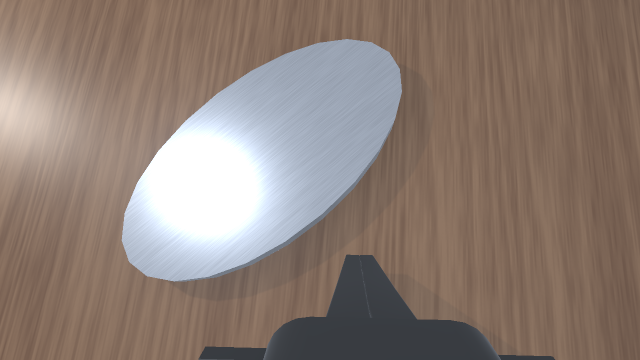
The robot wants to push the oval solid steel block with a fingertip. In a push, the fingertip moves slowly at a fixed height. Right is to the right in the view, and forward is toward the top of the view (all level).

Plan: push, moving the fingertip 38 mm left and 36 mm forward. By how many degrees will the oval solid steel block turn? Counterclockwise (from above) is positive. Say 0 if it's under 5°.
-12

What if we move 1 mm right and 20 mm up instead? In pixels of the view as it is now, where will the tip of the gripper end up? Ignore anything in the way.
(363, 266)
